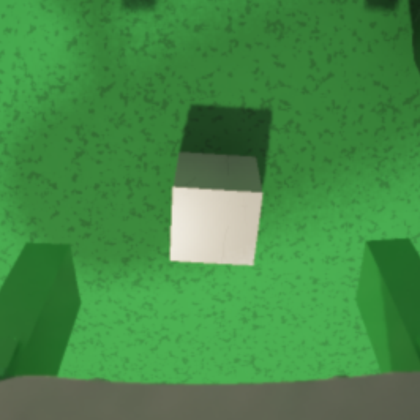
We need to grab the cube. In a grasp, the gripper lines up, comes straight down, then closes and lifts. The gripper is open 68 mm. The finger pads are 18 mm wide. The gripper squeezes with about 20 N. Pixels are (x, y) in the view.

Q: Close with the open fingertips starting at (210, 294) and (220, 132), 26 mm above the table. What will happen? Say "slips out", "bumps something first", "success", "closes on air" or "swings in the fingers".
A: success
